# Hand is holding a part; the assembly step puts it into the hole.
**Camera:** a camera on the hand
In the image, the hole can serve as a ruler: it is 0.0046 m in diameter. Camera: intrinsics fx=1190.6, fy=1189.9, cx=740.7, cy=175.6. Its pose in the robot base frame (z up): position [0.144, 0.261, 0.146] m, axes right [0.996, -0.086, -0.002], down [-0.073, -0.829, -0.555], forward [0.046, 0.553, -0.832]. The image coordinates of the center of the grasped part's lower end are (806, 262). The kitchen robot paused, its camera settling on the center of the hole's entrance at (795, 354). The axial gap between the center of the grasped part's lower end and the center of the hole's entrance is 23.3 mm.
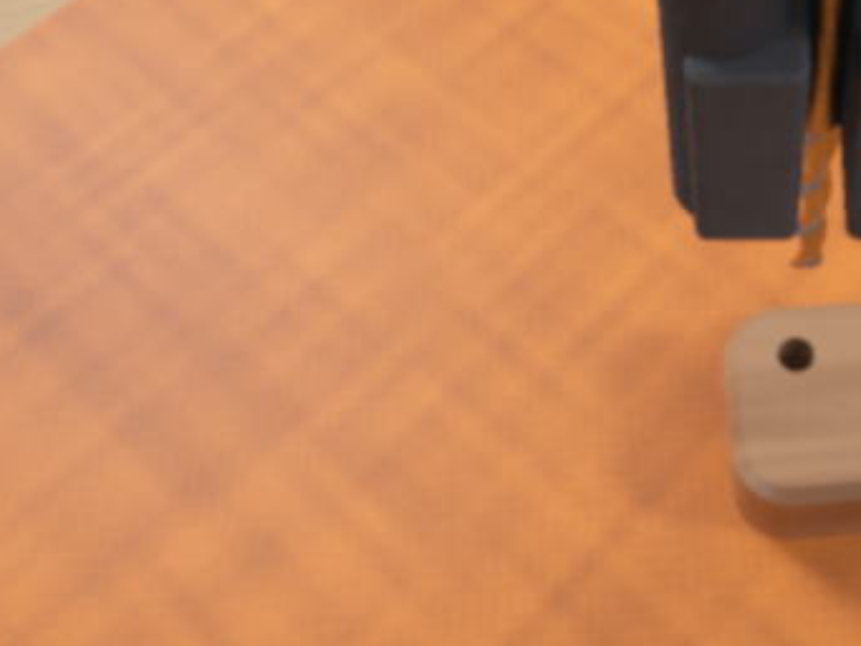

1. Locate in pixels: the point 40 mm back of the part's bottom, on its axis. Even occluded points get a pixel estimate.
(825, 46)

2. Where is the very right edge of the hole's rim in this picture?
(815, 356)

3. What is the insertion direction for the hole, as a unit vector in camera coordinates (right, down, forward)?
[0.00, 0.55, 0.83]

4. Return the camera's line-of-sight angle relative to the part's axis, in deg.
24°

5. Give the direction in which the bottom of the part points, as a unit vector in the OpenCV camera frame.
[0.01, 0.46, 0.89]

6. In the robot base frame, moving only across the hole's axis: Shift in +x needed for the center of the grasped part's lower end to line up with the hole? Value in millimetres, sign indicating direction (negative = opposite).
-0.2

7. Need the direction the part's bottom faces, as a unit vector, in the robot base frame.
[0.02, 0.10, -0.99]

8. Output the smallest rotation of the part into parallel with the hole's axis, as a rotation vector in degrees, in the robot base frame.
[-6, 1, 0]

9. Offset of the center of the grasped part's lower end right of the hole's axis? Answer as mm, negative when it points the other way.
0.3

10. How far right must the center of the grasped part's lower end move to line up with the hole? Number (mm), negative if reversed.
-0.3

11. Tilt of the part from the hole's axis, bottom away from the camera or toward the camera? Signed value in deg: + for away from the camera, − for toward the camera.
6

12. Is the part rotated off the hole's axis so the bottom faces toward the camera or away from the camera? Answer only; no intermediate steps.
Away

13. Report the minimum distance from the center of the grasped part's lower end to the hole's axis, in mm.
0.5 mm
